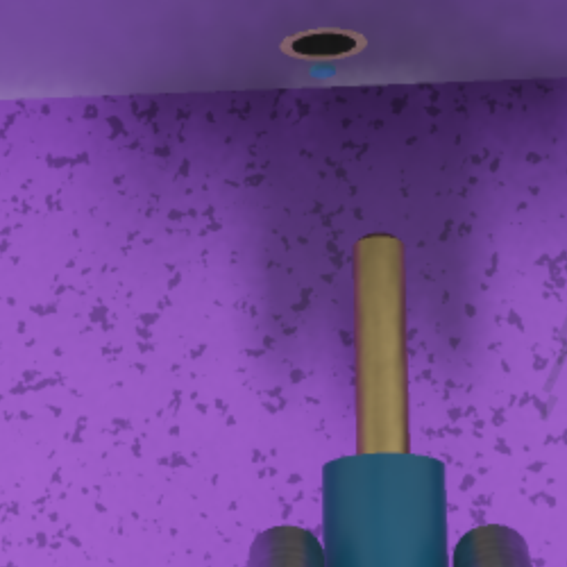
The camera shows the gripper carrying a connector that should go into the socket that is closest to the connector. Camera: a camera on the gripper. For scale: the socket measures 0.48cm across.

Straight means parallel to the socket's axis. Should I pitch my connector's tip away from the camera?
No.

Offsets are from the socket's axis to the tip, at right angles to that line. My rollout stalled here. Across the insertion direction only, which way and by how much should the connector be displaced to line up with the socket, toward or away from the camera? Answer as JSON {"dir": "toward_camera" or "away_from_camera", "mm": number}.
{"dir": "toward_camera", "mm": 6.8}

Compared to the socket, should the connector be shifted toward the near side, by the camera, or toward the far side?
Toward the near side, 6.8 mm.

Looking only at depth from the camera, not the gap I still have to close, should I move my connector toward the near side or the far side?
Toward the near side.

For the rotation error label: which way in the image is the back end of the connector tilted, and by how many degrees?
Left, 2°

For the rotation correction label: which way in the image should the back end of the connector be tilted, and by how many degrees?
Right, 2°

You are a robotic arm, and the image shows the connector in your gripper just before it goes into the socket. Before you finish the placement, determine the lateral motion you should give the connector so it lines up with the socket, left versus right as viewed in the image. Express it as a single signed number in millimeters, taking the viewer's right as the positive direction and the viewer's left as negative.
-3.5 mm

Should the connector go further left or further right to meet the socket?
left

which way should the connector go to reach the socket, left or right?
left
